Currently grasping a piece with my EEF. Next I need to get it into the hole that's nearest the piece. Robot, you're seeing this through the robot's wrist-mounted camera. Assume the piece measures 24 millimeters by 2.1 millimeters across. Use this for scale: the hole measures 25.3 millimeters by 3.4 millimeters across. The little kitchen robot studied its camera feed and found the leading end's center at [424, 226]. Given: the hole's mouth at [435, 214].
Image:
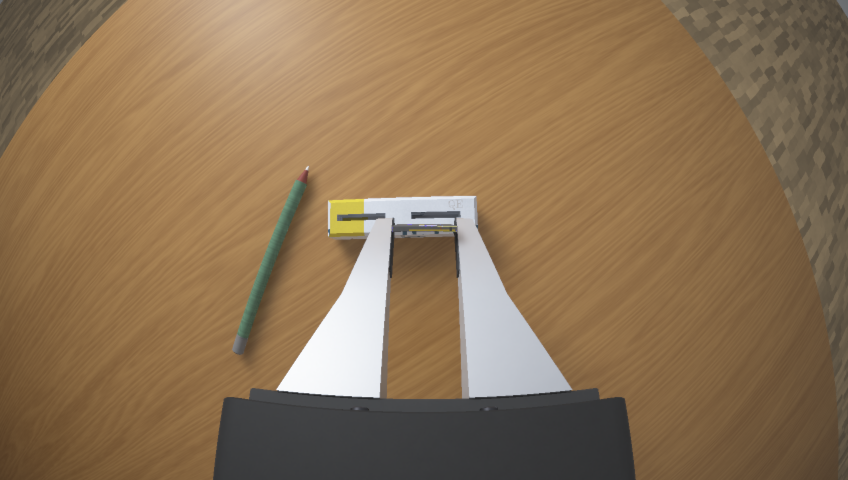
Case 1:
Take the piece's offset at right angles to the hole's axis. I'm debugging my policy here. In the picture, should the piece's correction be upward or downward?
Upward
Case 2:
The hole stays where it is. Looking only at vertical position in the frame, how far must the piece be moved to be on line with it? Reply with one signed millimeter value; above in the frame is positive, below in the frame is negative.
+8.0 mm
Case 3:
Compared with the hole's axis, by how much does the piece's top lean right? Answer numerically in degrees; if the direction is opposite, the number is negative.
0.3
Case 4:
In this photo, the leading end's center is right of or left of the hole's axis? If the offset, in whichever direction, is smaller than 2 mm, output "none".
left
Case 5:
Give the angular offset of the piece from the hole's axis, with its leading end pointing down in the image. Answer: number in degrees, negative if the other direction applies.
-8.1
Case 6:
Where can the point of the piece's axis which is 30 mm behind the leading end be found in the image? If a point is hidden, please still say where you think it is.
[424, 228]
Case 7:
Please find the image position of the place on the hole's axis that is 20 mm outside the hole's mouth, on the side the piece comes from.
[437, 208]
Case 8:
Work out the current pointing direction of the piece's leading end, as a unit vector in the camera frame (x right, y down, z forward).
[0.00, -0.07, 1.00]
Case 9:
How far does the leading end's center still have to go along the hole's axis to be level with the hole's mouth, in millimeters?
Can't tell exactly when looking along the axis: roughly 6 to 26 mm. A side view would help.
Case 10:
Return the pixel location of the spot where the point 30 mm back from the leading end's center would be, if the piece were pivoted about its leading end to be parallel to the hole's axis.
[424, 217]
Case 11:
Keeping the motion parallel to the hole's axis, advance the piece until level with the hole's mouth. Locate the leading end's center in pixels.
[424, 230]
